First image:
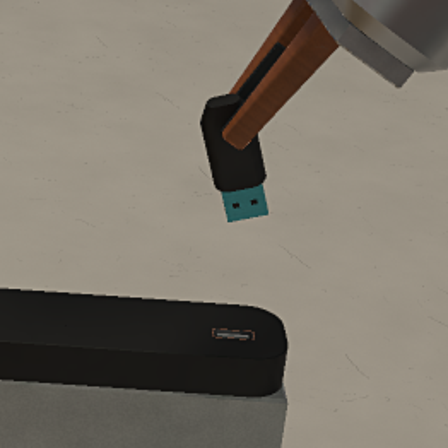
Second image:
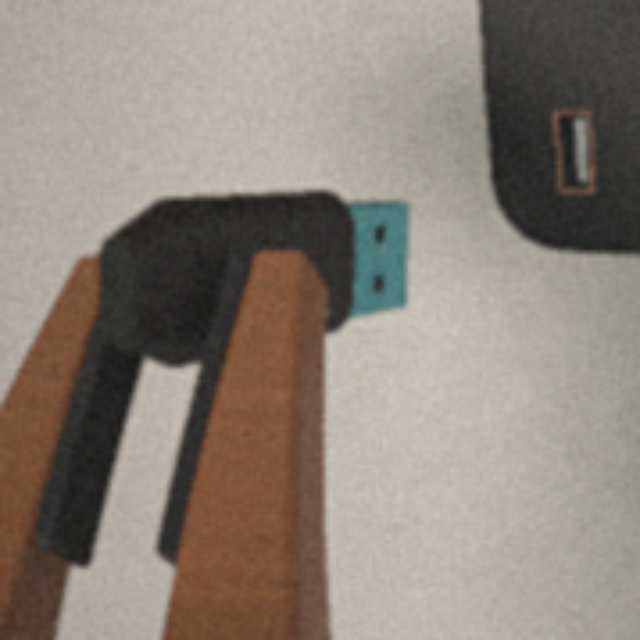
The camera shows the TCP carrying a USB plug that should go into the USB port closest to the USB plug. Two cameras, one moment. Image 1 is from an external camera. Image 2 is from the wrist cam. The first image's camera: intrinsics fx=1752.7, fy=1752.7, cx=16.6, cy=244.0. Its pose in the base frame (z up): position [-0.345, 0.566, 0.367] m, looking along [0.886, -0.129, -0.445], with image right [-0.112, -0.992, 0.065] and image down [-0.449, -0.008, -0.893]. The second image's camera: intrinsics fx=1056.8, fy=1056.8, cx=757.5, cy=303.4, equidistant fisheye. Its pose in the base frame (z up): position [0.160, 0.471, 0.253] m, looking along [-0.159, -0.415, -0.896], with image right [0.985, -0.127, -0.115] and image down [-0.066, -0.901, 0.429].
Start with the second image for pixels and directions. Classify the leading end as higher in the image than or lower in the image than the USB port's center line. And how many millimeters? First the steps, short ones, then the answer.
Leading end at (394, 253), USB port at (574, 152)
Gap along the axis ≈ 44.7 mm
Pushed straight in, it lands at (518, 138)
Its miss has a component of 13.1 px up in the image
Scale that way ≈ 6.37 px/mm
Offset = 13.1 / 6.37 = 2.1 mm
Answer: Higher, 2.1 mm
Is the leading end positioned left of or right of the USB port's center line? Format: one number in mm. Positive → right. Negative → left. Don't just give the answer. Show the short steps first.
Leading end at (394, 253), USB port at (574, 152)
Gap along the axis ≈ 44.7 mm
Pushed straight in, it lands at (518, 138)
Its miss has a component of 55.5 px left
Scale that way ≈ 6.32 px/mm
Offset = 55.5 / 6.32 = 8.8 mm
Answer: -8.8
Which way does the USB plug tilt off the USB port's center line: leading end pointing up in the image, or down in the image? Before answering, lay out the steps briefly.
Leading end at (394, 253)
30 mm back along its center line: (202, 278)
If it were straight, that would be at (262, 383)
The difference has a component of 93.2 px up in the image
At about 10.15 px/mm, that's 93.2 / 10.15 = 9.2 mm
Its rear end leans asin(9.2 / 30) = 18° that way, so its leading end points down in the image
Answer: Down
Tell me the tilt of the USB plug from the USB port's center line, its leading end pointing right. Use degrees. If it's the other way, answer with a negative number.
11
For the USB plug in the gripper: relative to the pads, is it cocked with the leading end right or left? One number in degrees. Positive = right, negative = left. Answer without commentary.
17
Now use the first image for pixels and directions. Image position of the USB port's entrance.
(233, 334)
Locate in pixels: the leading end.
(247, 214)
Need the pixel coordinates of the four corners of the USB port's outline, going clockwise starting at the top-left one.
(212, 329), (252, 331), (254, 339), (213, 336)
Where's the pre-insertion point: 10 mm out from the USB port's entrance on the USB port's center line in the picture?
(237, 305)
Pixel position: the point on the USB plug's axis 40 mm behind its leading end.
(223, 101)
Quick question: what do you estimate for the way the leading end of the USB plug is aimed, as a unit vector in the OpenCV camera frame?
[0.25, 0.77, 0.59]
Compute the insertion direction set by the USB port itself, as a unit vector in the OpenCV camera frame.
[-0.07, 0.89, 0.44]
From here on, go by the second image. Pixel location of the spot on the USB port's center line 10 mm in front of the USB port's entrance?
(555, 173)
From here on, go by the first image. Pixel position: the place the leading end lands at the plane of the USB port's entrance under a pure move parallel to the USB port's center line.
(229, 348)
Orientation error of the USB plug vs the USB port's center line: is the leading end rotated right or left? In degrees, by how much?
Right, 16°
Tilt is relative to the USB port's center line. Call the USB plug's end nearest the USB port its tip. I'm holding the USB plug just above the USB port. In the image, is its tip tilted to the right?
Yes
